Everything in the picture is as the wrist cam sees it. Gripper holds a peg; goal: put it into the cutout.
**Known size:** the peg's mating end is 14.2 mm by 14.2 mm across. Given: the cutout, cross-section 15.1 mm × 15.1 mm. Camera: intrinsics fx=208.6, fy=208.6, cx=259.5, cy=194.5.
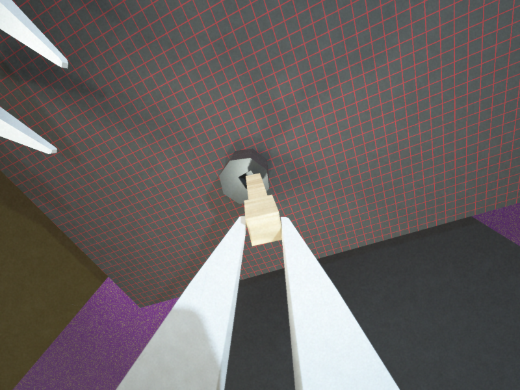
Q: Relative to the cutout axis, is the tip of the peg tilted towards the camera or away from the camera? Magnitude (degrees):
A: away, 5°

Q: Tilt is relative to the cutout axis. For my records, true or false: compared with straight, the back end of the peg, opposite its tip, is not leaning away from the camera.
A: True

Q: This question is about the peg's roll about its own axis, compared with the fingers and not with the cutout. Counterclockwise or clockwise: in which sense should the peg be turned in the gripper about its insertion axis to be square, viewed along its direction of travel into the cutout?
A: Clockwise

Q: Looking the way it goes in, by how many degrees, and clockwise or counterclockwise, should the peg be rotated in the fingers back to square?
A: It should be rotated 12° clockwise back to square.

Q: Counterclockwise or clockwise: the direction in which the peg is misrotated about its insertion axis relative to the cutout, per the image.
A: clockwise

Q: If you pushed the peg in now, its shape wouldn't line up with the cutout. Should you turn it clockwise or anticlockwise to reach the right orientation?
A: Turn it anticlockwise.

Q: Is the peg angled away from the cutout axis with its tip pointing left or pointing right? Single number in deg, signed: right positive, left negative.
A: -7

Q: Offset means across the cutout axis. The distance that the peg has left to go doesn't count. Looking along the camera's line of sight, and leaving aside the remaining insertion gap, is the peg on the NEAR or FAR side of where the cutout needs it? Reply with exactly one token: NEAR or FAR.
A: NEAR

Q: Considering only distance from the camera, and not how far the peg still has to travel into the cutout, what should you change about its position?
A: Move it farther from the camera

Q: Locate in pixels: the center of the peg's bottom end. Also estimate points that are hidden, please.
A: [254, 181]

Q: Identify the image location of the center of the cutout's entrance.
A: [248, 179]

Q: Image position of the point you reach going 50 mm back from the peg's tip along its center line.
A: [258, 202]

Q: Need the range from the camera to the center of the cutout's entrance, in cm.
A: 22.0 cm

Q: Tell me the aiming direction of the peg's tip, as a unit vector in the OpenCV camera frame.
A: [-0.10, -0.39, 0.92]

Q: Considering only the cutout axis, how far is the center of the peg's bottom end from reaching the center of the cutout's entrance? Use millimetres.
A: Hard to tell at this size: roughly 0 to 17 mm. A closer look would help.

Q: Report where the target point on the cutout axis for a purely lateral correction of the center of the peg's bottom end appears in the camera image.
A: [247, 184]

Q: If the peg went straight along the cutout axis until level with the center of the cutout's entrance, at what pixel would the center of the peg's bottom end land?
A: [254, 176]
